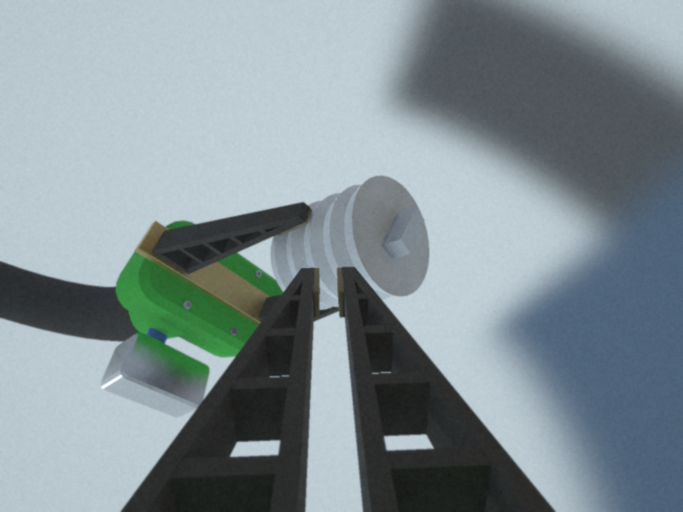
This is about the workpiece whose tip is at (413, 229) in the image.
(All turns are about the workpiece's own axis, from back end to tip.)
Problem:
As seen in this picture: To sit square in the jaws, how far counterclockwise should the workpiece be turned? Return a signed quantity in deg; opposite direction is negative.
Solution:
+11.8
